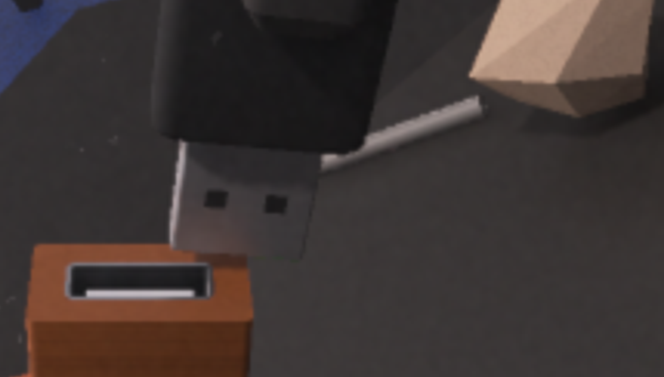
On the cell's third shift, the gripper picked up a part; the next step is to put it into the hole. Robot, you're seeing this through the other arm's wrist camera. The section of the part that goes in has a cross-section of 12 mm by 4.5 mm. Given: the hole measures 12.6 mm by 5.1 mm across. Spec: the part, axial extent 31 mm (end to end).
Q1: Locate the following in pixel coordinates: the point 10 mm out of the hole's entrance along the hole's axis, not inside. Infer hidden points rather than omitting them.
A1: [139, 184]
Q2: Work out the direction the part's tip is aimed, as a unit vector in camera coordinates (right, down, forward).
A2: [-0.10, 0.79, 0.60]
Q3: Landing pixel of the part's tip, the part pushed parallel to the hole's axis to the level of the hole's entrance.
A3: [234, 261]
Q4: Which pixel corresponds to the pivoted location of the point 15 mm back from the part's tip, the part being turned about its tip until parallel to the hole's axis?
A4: [243, 93]
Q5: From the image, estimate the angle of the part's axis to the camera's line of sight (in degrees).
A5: 59°
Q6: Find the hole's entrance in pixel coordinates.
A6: [139, 281]
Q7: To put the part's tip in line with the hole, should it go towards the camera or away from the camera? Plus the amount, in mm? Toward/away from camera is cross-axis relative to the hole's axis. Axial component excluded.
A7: Towards, 3.7 mm
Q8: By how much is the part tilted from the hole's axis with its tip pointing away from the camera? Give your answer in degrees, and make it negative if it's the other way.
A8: -2
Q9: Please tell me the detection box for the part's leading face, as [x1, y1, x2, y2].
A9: [169, 225, 302, 262]
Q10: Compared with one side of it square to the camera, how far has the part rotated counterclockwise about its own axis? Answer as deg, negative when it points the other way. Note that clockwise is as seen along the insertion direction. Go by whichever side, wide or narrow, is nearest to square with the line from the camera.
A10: 8
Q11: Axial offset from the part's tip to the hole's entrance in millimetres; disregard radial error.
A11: 1.9 mm
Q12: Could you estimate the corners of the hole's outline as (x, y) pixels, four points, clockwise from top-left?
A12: [71, 265], [207, 265], [210, 297], [69, 297]
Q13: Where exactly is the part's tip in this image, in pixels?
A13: [234, 244]
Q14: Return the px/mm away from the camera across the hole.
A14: 6.3
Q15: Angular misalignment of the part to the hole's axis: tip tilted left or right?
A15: Left
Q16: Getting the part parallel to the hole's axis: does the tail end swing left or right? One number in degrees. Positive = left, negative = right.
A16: 6
